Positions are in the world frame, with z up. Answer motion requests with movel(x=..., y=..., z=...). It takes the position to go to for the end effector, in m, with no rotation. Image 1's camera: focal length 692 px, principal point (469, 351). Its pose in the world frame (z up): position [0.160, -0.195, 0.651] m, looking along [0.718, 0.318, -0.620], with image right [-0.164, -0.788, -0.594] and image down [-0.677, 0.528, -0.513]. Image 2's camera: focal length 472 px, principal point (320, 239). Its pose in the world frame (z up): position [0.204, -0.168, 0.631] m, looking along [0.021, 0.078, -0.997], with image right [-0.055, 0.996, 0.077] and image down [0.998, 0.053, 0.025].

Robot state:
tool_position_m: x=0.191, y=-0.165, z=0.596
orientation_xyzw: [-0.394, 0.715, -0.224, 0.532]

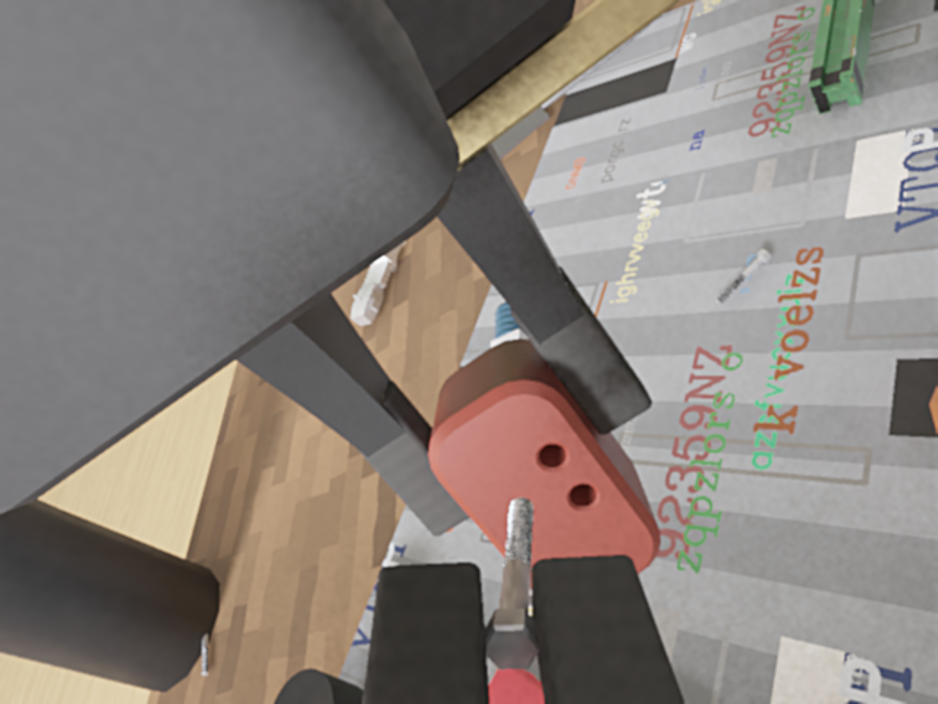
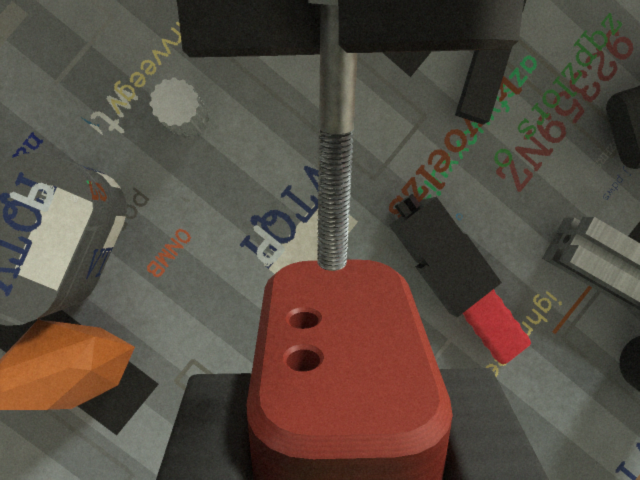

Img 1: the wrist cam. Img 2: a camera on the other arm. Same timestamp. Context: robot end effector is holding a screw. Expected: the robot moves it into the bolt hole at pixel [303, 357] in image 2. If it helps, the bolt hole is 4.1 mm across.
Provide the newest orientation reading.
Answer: [-0.394, 0.715, -0.224, 0.532]
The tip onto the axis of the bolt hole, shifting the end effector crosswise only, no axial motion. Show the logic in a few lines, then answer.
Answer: Now at x=0.191, y=-0.165, z=0.596
Move by x=-0.002, y=-0.003, z=-0.004
x: 0.191 - 0.002 = 0.189
y: -0.165 - 0.003 = -0.168
z: 0.596 - 0.004 = 0.592
So: movel(x=0.189, y=-0.168, z=0.592)
